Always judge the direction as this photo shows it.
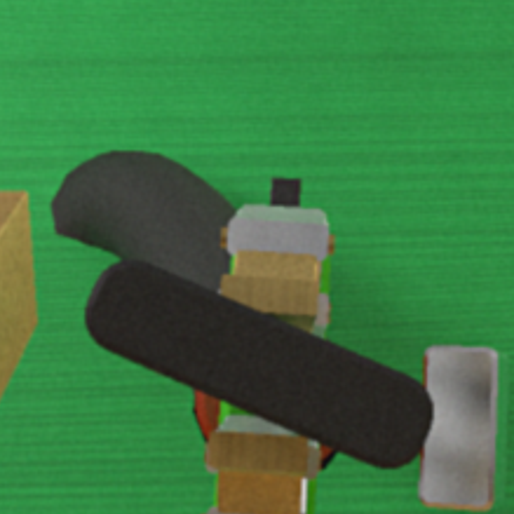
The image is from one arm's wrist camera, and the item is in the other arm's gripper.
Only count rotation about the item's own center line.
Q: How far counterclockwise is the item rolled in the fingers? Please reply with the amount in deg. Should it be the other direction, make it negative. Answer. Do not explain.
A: -19
